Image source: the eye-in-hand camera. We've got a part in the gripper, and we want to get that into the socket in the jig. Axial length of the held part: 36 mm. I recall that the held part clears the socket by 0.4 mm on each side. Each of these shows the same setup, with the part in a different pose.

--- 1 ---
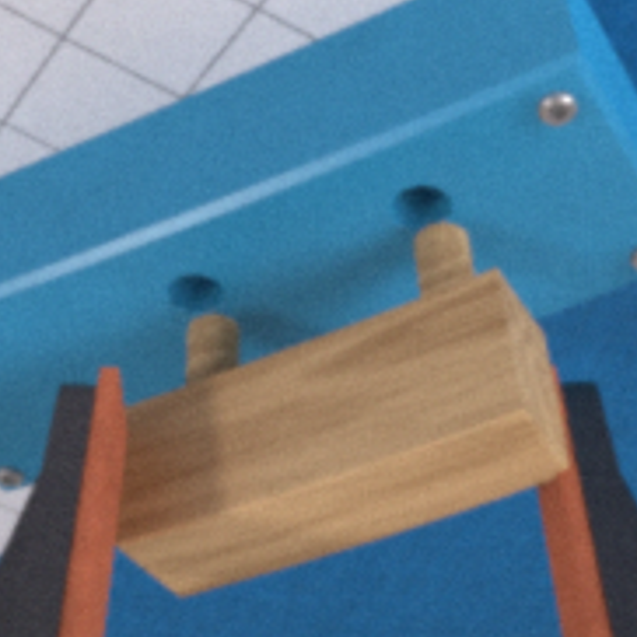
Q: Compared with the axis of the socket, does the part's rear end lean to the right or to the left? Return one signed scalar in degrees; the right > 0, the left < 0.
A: 1
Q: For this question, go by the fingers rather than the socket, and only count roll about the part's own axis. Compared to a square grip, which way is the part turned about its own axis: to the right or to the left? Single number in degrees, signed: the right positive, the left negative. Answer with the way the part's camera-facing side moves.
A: -29
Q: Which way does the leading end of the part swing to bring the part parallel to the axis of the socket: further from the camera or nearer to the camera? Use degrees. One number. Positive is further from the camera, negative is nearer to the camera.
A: -2
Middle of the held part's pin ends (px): [324, 285]

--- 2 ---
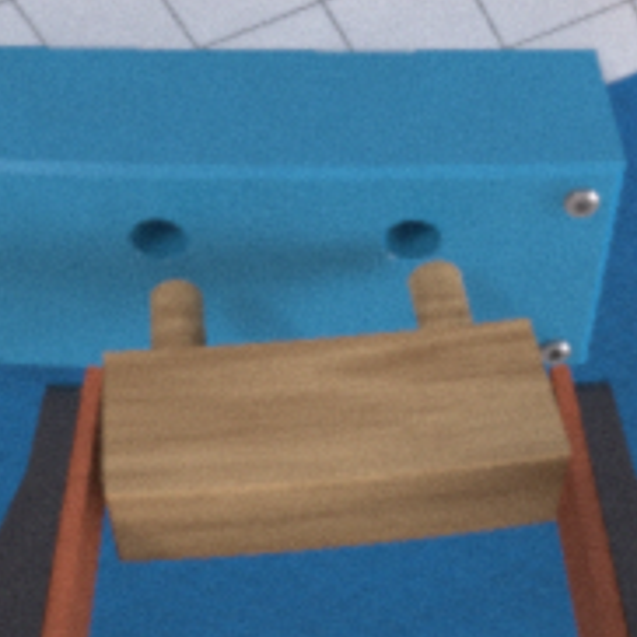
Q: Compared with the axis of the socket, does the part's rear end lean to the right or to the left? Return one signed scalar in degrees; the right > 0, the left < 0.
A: 6
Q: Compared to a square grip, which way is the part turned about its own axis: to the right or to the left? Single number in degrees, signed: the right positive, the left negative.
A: 0
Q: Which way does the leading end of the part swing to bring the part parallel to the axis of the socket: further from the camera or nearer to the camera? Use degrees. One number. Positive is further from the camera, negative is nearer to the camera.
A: -2
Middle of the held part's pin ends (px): [305, 287]

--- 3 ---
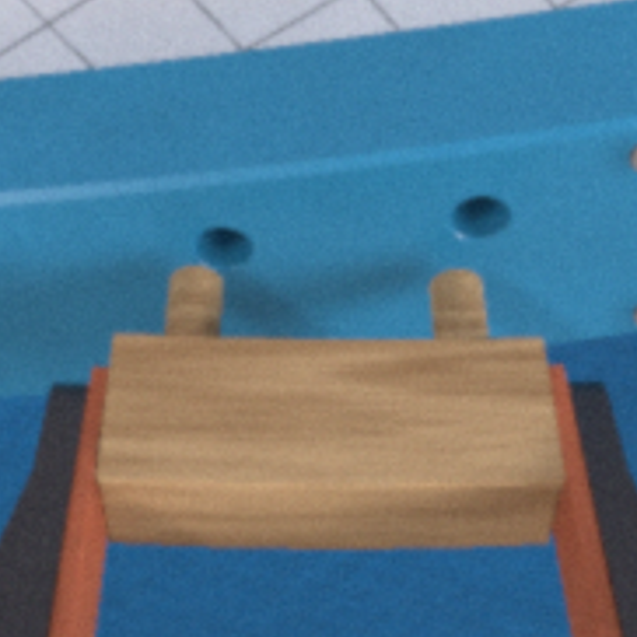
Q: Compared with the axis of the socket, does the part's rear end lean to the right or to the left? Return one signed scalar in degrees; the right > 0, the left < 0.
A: 0
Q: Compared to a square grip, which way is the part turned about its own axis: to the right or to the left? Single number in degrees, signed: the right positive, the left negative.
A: 1
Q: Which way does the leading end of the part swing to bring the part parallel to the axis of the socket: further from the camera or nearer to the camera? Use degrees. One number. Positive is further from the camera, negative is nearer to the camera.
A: 0
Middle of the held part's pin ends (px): [326, 283]

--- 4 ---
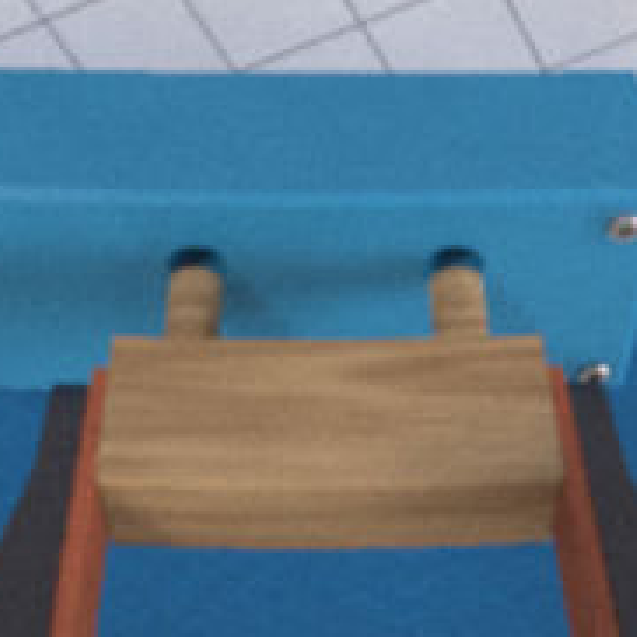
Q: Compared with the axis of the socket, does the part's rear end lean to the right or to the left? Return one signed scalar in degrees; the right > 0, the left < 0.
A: 0
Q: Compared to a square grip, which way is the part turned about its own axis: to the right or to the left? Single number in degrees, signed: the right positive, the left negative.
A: 0
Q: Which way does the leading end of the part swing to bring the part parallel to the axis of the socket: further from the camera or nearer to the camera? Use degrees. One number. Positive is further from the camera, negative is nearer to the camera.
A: 0
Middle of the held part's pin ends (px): [326, 283]

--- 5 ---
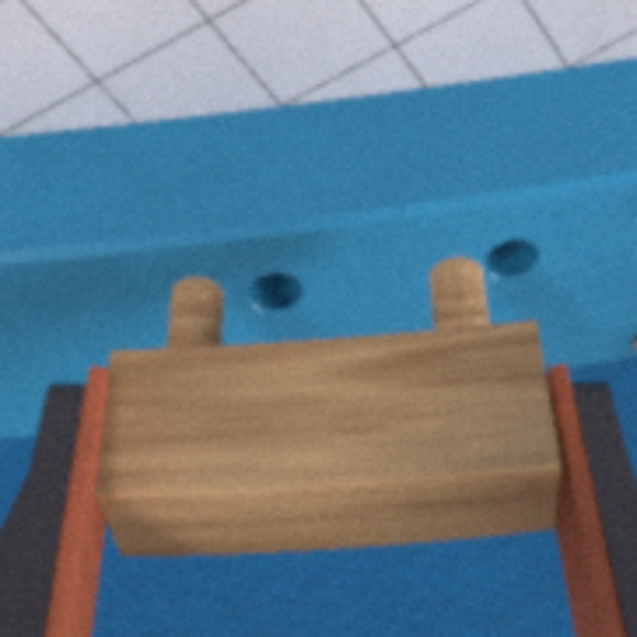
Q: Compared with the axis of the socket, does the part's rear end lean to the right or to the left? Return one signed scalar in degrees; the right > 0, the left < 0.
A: -6
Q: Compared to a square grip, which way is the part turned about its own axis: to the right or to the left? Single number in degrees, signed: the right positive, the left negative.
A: -6
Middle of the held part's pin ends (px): [326, 283]

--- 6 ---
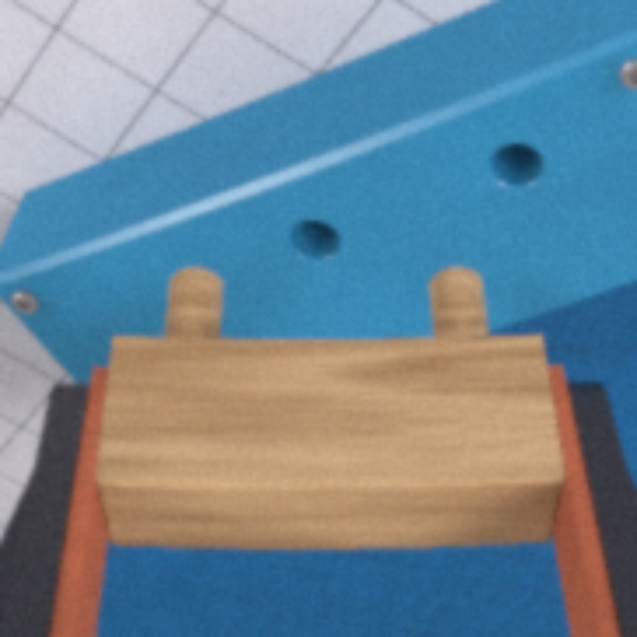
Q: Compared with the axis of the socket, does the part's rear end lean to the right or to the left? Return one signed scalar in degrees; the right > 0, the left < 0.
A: 8
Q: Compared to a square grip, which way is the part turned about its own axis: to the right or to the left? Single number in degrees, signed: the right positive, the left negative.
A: 0
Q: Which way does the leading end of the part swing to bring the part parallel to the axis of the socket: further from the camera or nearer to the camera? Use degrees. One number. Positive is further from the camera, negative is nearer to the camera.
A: 4
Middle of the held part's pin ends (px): [326, 283]
